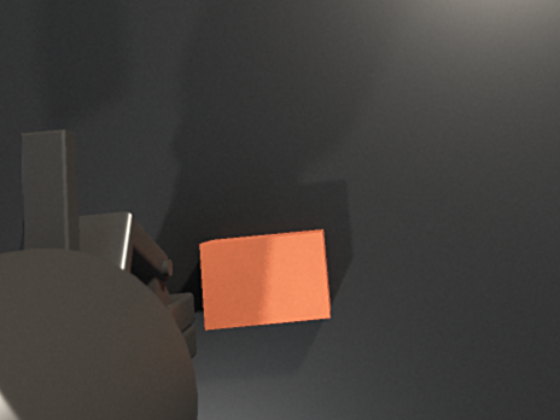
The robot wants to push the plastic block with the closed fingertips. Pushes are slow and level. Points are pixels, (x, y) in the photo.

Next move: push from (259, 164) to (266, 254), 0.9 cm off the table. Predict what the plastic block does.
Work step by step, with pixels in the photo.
In the photo, it goes mostly down.
The center of mass is at (267, 276).
The push's line passes through the center of mass.
Pushing down, through the center of mass, slides it with almost no turn.
Answer: It slides along with almost no turn.
